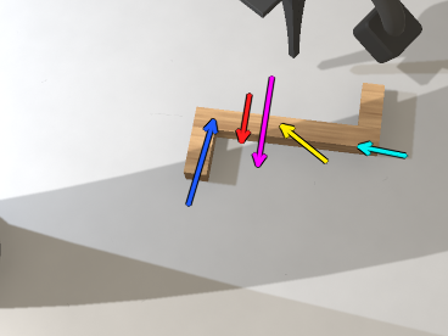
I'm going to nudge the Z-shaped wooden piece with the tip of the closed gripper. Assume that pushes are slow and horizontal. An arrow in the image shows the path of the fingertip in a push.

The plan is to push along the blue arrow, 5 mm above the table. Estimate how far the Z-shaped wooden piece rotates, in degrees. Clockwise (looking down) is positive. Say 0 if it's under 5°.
26
